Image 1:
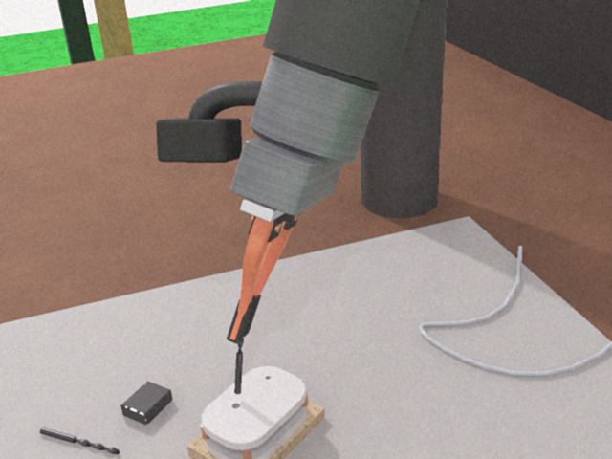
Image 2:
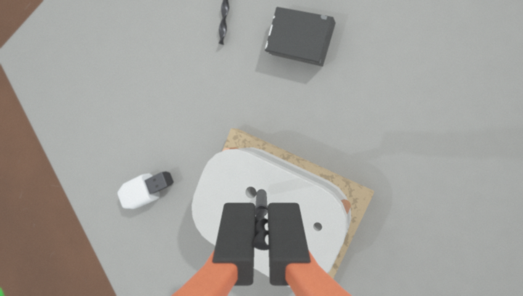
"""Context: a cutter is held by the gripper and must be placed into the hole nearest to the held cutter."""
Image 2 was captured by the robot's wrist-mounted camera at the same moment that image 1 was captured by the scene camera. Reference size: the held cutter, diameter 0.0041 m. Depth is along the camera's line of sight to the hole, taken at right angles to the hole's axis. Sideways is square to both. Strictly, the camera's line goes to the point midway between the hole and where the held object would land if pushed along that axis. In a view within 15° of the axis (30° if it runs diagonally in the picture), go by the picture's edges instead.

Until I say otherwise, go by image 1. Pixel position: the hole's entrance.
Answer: (235, 405)
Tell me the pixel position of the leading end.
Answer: (237, 393)
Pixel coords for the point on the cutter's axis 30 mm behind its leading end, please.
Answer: (240, 345)
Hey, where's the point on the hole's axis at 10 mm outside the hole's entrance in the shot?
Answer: (234, 393)
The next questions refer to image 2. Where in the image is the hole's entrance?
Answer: (250, 192)
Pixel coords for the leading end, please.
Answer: (261, 193)
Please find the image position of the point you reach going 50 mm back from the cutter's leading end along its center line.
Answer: (261, 236)
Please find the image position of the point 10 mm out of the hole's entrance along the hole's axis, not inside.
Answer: (241, 196)
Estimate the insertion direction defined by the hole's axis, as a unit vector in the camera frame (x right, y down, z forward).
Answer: [0.34, -0.04, 0.94]
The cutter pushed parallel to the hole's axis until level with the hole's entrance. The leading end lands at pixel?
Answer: (265, 192)
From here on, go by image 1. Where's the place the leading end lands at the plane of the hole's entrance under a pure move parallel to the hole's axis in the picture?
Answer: (238, 398)
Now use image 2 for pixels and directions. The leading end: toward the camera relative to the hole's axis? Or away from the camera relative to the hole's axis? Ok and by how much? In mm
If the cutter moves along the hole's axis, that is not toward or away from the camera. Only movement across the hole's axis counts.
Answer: Toward, 5.7 mm
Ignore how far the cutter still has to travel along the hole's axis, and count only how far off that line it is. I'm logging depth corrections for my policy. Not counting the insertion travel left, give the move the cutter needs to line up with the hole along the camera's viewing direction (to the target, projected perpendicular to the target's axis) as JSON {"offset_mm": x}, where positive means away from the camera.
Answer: {"offset_mm": 5.7}
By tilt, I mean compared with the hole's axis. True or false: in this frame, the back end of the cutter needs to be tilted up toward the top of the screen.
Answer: True
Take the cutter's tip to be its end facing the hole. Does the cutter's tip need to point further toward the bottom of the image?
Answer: Yes
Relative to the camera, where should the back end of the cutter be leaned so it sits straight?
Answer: Away from the camera
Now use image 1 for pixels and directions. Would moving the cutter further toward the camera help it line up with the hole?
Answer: Yes
